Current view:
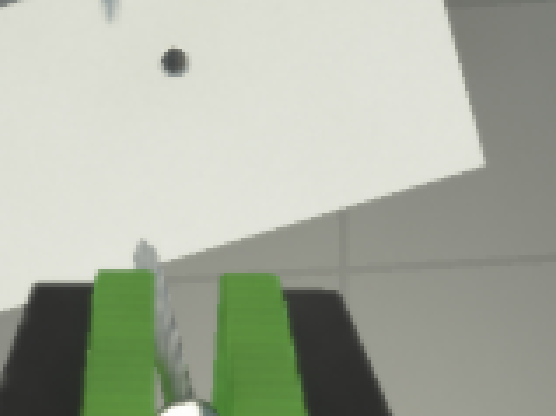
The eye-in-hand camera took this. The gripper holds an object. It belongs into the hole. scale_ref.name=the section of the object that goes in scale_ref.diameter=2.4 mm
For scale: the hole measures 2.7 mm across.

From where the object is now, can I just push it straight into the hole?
No. Swing the object's rear end 7° to the left, pivoting on its tip. Shift the object 3.4 mm to the right and 12.7 mm toward the viewer. Then push it straight in.
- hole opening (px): (174, 61)
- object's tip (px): (141, 239)
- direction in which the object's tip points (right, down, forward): [-0.09, -0.42, 0.90]
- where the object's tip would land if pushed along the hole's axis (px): (143, 173)
